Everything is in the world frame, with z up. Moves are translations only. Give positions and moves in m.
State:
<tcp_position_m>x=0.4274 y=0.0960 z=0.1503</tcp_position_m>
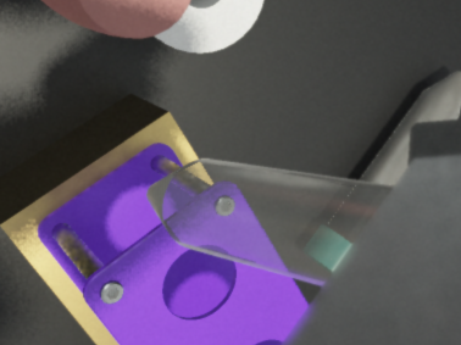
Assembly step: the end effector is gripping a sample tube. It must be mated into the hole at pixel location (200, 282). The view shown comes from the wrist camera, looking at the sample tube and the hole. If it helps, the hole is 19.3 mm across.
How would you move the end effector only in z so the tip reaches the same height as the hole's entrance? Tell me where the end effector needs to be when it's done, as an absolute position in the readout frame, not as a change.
x=0.4274 y=0.0960 z=0.1421
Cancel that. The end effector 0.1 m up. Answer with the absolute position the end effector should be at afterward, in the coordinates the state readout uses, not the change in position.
x=0.4274 y=0.0960 z=0.2503
